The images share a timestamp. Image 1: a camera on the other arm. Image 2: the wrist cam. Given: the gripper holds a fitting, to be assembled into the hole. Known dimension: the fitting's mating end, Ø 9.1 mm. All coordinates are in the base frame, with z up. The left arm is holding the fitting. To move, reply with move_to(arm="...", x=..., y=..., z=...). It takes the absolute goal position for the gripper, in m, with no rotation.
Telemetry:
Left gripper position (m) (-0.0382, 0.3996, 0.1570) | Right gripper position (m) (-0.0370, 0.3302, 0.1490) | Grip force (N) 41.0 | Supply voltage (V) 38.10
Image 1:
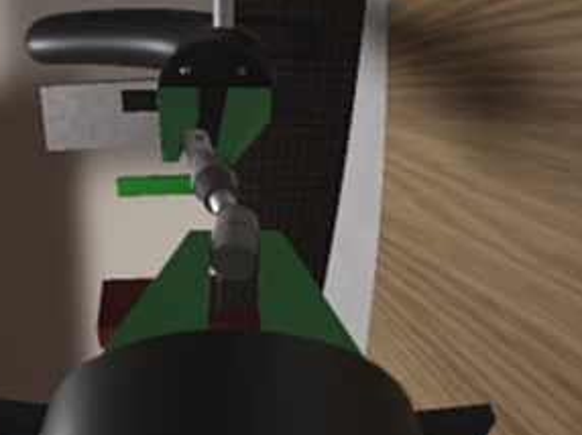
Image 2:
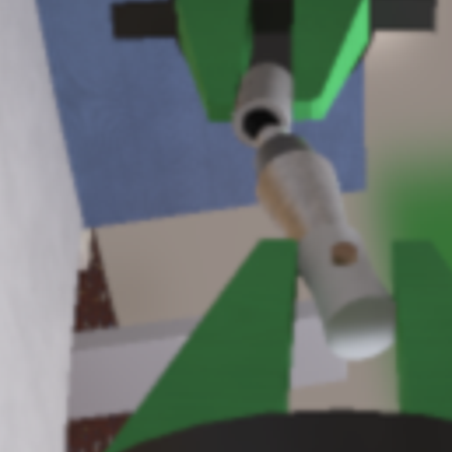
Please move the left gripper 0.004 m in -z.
move_to(arm="left", x=-0.0382, y=0.3996, z=0.1530)
